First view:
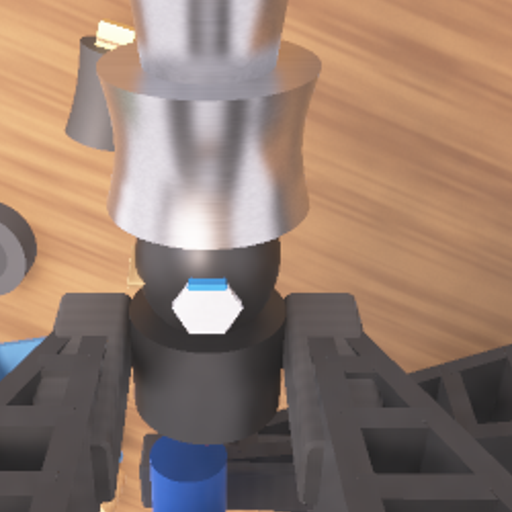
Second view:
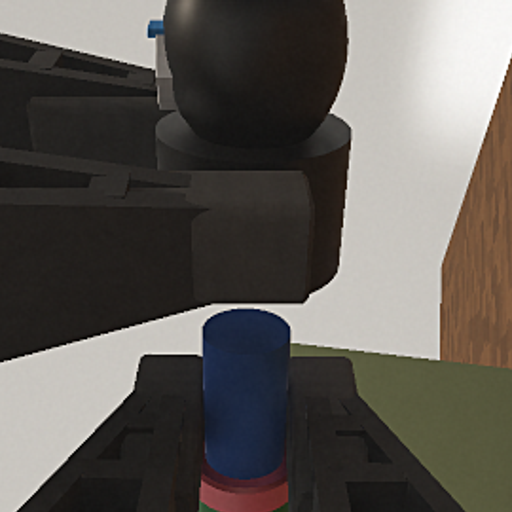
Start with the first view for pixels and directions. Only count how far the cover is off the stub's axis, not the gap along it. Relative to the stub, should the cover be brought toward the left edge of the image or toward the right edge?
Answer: It should be brought toward the left edge.
